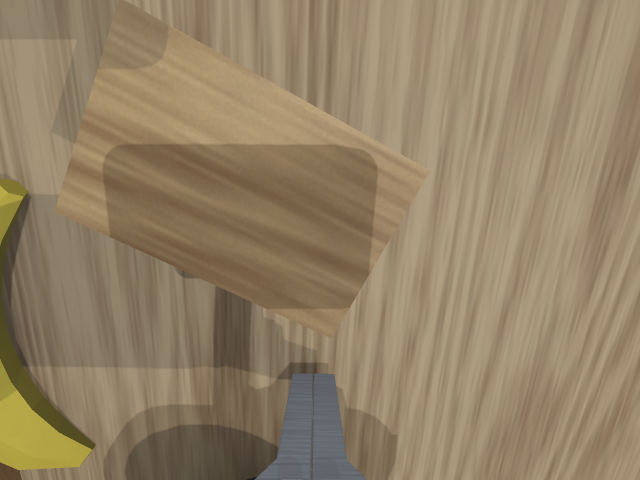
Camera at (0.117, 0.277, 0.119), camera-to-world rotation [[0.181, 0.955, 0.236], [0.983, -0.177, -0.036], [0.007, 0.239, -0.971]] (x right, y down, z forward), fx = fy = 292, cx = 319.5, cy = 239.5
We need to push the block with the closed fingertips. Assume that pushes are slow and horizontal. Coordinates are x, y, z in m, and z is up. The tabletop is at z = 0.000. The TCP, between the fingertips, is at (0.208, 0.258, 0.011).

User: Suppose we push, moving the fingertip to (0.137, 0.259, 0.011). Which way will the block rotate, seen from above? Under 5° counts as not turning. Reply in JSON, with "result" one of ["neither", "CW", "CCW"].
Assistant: {"result": "CCW"}
